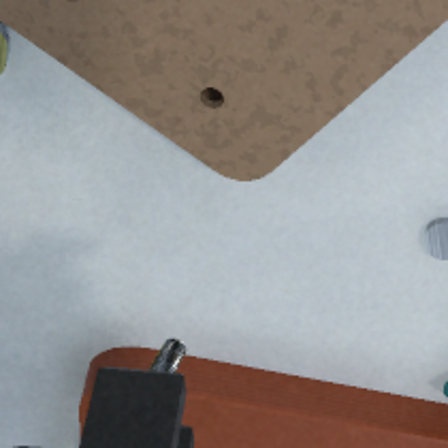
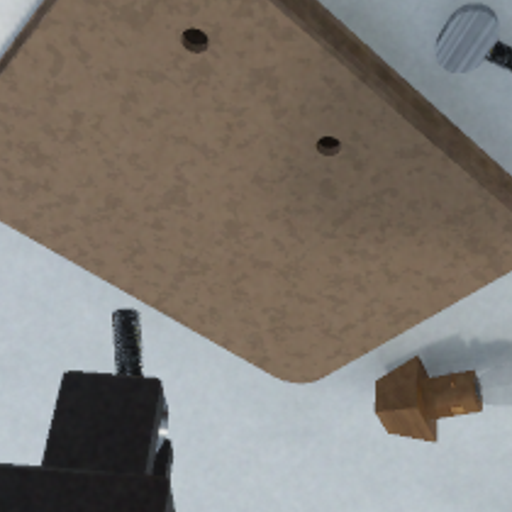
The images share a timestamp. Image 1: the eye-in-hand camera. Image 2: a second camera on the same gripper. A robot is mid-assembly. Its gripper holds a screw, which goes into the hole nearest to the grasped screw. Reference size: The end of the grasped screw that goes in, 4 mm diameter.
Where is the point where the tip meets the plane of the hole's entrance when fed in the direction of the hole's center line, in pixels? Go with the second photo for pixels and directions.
x=186, y=32
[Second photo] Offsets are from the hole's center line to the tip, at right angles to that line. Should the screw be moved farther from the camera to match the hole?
Yes
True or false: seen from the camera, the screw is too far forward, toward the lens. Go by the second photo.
True
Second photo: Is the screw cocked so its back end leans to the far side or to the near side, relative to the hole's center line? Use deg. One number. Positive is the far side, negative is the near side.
+10
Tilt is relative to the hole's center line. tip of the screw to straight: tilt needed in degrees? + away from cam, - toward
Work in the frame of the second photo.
+10°
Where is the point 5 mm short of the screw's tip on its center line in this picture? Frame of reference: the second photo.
x=128, y=346
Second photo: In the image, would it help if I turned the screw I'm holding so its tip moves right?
Yes
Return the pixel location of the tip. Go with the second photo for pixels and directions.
x=125, y=313
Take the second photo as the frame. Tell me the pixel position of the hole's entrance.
x=195, y=41
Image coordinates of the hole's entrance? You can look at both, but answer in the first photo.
x=211, y=98
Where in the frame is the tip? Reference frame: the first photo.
x=175, y=346
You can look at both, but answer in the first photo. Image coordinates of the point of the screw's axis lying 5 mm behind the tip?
x=164, y=365
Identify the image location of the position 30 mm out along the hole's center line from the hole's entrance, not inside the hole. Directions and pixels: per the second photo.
x=170, y=160
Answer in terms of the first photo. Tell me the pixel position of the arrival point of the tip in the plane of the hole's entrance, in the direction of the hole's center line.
x=219, y=105
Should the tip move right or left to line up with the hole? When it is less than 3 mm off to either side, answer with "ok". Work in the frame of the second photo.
ok
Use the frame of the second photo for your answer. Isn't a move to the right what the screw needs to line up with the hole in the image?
Yes
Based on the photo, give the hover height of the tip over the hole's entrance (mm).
63 mm
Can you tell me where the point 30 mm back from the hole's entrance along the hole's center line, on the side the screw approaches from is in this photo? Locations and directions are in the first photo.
x=192, y=202
